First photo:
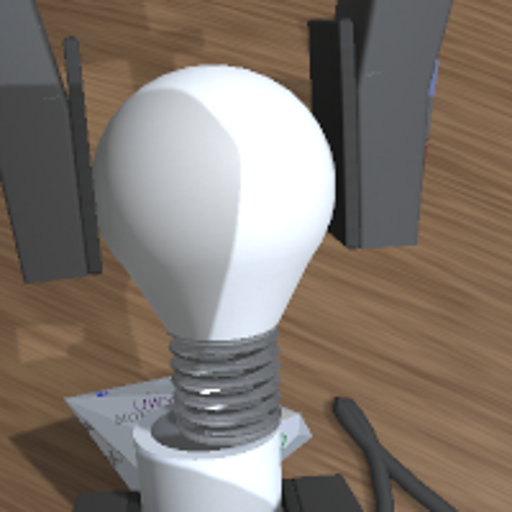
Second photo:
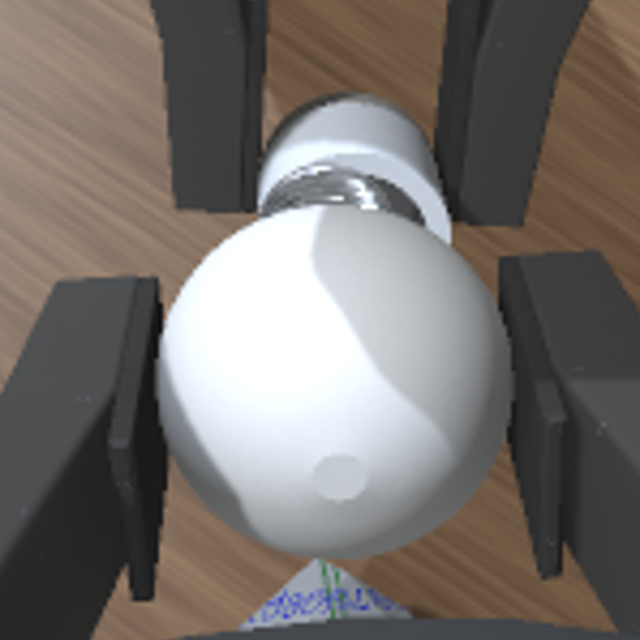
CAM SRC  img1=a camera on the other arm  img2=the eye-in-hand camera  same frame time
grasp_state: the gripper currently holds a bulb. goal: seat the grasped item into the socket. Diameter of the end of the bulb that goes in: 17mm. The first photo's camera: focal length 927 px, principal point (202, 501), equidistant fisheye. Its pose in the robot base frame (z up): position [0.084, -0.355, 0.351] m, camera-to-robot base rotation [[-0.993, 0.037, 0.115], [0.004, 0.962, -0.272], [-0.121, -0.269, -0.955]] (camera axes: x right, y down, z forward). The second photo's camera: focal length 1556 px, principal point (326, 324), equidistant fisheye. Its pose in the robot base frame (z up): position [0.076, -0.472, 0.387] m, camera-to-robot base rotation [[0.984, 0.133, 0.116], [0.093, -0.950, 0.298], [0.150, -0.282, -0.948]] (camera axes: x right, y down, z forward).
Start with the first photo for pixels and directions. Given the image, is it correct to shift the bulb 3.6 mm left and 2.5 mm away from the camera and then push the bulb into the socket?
Yes. It's already straight, so go ahead.
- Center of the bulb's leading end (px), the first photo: (228, 423)
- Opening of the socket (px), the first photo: (206, 426)
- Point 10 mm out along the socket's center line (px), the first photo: (201, 368)
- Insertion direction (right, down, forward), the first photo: [0.07, 0.86, 0.50]
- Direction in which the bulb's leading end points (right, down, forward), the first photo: [0.07, 0.86, 0.50]
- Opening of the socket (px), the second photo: (354, 243)
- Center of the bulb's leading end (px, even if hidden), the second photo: (326, 226)
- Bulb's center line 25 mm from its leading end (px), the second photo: (331, 322)
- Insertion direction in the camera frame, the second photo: [-0.02, -0.46, 0.89]
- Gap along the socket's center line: 1.3 mm
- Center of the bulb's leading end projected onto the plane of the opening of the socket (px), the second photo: (325, 222)
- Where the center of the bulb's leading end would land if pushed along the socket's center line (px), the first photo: (229, 431)
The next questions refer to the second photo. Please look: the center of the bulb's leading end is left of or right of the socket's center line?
Left
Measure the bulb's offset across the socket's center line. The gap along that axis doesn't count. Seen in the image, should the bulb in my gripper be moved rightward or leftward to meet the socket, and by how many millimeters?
Rightward, 3.2 mm
